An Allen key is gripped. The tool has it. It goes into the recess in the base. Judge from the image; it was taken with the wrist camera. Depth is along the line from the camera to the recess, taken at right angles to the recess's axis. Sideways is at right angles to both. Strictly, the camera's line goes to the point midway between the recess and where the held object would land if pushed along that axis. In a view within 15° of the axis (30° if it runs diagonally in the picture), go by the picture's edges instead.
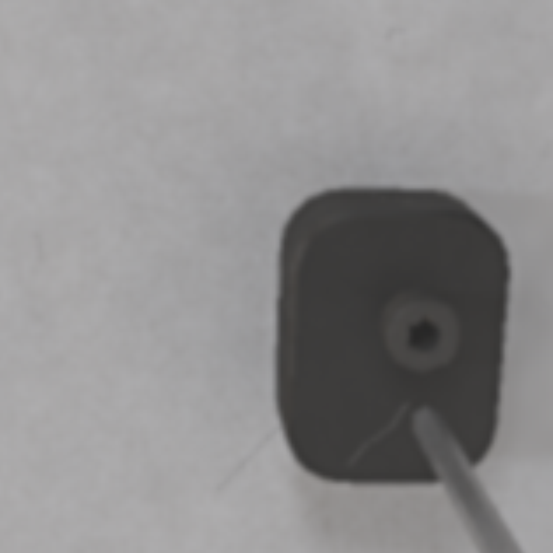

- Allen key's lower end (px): [425, 420]
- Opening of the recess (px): [425, 337]
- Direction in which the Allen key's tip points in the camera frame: [0.00, -0.29, 0.96]
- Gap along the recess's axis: 1.4 mm
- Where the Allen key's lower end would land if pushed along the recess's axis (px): [422, 415]
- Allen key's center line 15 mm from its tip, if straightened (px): [457, 477]

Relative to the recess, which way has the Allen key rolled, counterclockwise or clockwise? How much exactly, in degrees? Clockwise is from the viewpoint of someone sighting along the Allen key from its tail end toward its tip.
Unclear from this view: probably between 22° clockwise and 7° counterclockwise. I'd look again from closer, or from another side.

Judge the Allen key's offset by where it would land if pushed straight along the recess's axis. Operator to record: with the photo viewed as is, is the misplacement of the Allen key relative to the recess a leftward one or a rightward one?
Leftward

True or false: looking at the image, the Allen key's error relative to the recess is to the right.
False

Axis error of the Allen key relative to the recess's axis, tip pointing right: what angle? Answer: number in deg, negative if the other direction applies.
0

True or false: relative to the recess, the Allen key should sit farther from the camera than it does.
False

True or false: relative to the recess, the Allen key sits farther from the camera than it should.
True
